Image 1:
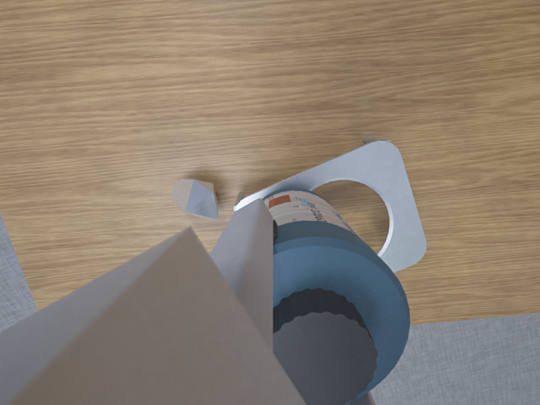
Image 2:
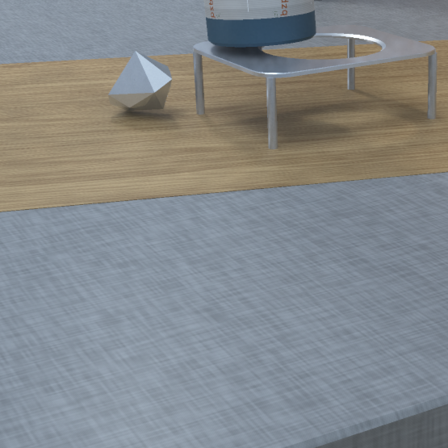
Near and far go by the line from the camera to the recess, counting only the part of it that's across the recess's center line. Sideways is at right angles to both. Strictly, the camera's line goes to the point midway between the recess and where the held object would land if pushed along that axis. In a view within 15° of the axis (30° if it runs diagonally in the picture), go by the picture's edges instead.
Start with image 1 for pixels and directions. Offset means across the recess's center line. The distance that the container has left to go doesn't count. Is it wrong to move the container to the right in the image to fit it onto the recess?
No

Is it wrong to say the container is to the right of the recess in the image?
Yes

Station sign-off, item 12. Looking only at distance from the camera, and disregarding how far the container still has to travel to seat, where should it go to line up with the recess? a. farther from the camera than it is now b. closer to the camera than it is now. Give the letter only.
a

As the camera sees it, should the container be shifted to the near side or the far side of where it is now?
the far side

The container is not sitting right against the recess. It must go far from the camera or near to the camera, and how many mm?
Far from the camera, by 16 mm.

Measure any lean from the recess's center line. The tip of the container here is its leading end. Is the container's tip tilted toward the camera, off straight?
No.

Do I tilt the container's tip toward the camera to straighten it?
Yes.
